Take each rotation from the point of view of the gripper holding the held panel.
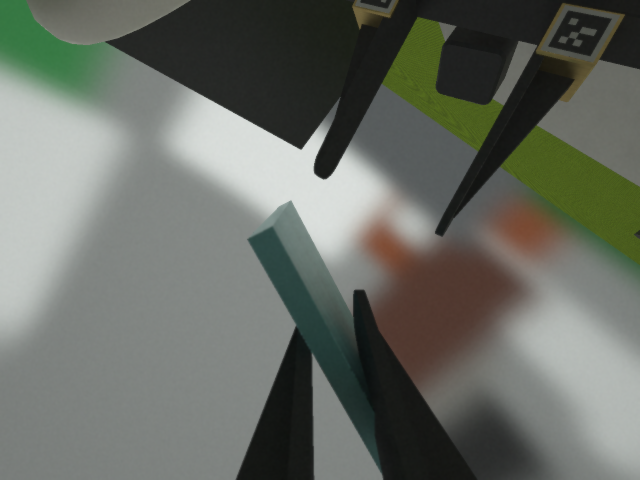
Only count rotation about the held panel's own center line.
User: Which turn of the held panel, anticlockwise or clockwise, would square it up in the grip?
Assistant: Clockwise

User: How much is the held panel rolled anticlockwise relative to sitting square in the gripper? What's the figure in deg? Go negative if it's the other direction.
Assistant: 25
